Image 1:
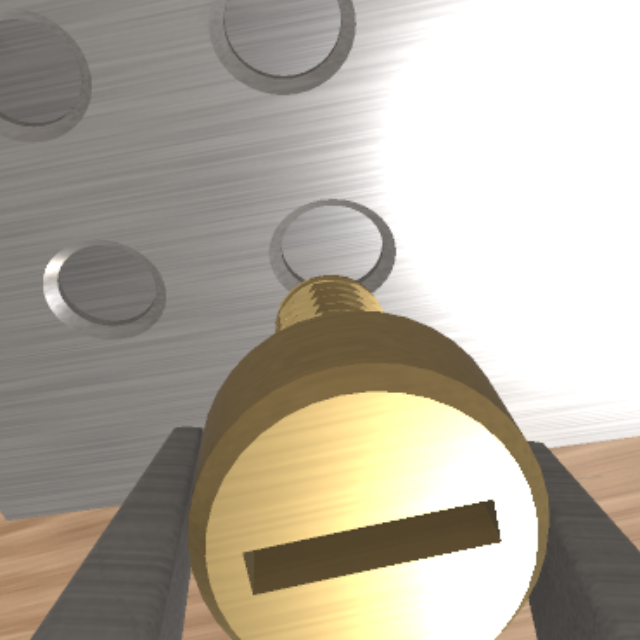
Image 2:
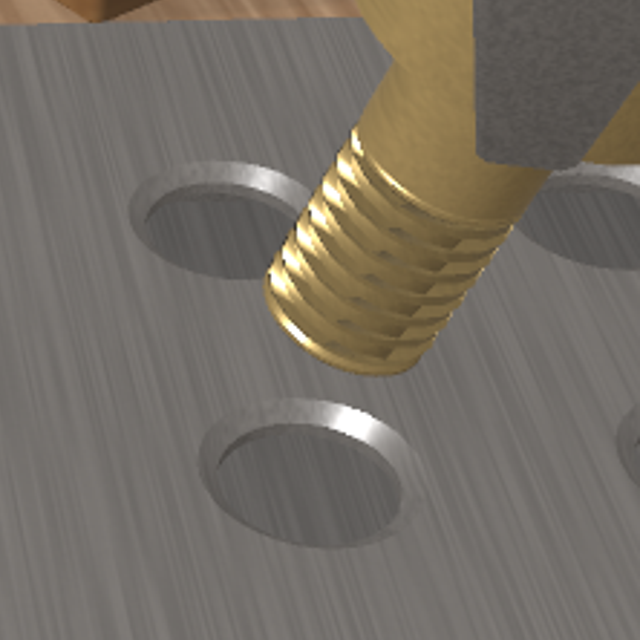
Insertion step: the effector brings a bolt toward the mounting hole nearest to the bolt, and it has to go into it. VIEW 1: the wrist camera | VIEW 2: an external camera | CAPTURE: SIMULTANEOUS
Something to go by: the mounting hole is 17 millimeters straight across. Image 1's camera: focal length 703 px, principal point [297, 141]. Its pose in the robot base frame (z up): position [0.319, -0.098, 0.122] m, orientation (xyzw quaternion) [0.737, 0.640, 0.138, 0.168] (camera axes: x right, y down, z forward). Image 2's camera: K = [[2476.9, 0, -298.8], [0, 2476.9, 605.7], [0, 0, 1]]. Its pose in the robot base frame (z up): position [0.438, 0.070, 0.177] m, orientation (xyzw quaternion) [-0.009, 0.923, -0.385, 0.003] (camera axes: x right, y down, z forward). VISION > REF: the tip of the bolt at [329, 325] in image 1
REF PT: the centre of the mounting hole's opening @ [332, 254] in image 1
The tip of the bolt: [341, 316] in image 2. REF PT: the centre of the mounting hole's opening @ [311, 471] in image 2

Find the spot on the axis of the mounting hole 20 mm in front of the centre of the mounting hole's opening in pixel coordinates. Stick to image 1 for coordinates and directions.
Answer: [337, 336]
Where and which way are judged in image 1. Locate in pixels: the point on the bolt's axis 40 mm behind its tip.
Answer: [366, 514]
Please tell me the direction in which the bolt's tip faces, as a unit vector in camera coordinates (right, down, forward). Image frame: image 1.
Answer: [-0.03, -0.15, 0.99]
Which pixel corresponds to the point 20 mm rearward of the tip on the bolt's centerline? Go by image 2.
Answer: [454, 144]
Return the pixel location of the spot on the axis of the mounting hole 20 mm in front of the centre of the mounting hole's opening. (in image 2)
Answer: [351, 298]
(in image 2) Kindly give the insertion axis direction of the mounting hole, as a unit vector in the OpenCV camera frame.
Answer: [0.00, 0.71, 0.70]
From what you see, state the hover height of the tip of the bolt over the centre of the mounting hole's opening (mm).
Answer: 17.3 mm
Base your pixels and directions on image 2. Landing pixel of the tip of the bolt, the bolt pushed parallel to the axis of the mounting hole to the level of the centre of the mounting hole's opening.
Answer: [307, 463]
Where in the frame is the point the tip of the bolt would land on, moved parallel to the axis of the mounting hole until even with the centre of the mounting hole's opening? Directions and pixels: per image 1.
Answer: [326, 256]
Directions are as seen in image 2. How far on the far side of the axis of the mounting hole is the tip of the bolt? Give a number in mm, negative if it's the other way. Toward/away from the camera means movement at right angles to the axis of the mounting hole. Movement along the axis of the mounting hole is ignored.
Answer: 0.9
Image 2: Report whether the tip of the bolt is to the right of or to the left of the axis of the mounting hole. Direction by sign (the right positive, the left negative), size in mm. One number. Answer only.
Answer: -0.5
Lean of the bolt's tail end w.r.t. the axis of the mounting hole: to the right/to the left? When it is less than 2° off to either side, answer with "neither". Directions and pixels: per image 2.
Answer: Right
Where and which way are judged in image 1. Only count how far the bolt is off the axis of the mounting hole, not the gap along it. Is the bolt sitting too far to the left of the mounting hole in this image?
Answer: Yes
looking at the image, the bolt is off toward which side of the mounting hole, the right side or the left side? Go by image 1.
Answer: the left side
